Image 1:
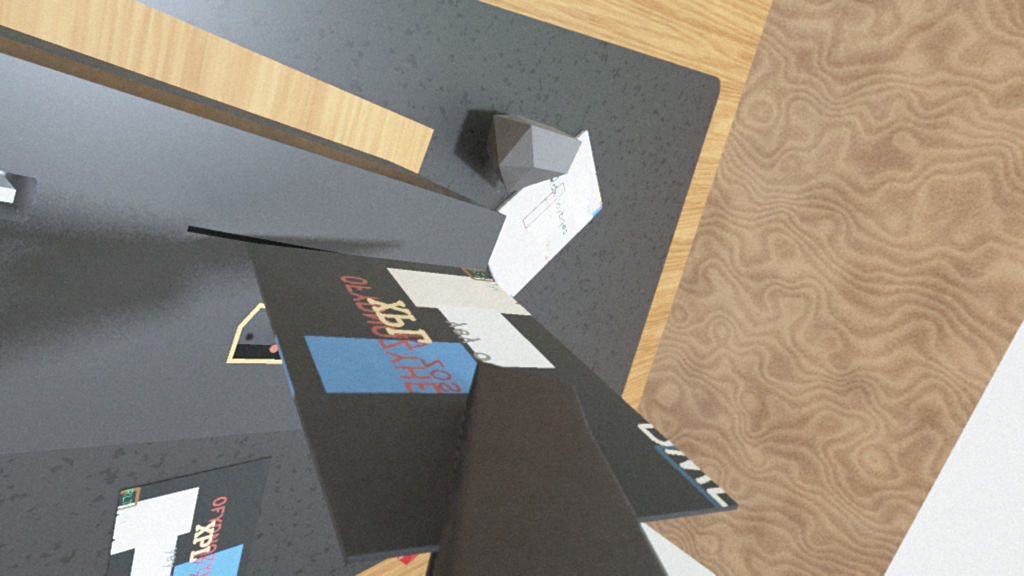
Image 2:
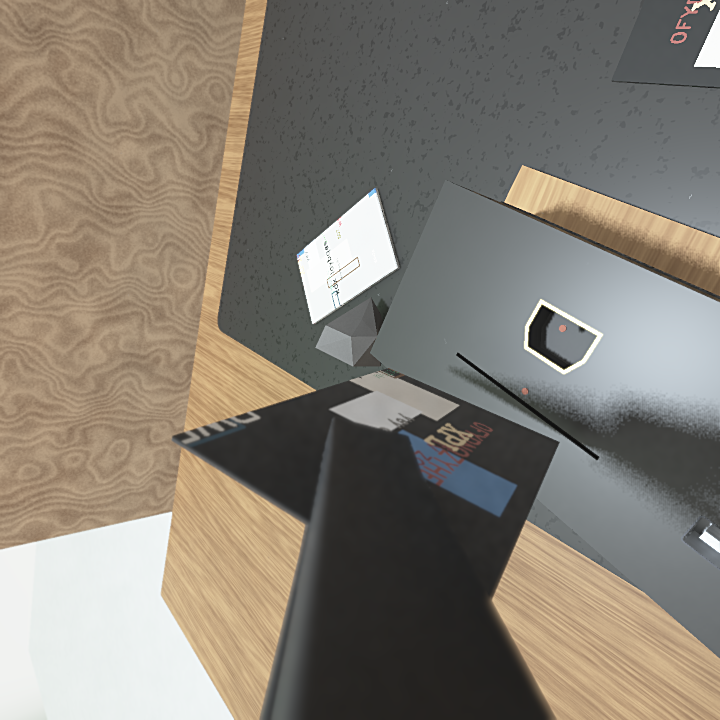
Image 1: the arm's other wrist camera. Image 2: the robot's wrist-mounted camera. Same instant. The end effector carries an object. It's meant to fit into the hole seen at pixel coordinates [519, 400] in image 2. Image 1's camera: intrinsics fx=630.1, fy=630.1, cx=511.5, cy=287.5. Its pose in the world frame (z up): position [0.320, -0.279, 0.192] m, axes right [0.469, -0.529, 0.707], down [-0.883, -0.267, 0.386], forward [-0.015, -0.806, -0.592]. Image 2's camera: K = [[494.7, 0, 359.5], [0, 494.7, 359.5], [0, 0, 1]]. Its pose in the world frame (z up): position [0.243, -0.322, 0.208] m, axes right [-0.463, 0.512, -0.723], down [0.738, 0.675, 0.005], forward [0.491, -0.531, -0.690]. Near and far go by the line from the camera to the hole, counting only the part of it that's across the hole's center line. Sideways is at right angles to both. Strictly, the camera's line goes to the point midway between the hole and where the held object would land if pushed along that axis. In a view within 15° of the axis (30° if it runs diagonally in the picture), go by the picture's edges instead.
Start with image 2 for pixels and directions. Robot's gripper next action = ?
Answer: Tilt the object's rear end 9° toward the top of the picture and 17° to the far side, pivoting on its tip. Roll it 9° clockwise, as seen from its rear end. Move the object 1.0 mm toward the bottom of the picture and 8.2 mm to the near side. Then slide it straight in.
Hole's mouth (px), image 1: [306, 249]
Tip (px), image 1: [375, 259]
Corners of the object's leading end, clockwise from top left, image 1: [253, 242], [476, 269], [475, 272], [253, 247]
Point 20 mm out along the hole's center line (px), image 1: [355, 282]
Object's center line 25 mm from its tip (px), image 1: [410, 305]
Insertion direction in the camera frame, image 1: [-0.71, -0.39, 0.59]
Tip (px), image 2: [467, 403]
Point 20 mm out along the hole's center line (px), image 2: [483, 404]
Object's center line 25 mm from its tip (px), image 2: [440, 422]
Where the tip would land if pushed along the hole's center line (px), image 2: [495, 400]
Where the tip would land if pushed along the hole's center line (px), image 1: [337, 235]
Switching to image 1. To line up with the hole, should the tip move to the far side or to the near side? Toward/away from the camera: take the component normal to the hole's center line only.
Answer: Near side
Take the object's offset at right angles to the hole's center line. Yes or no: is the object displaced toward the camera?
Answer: No
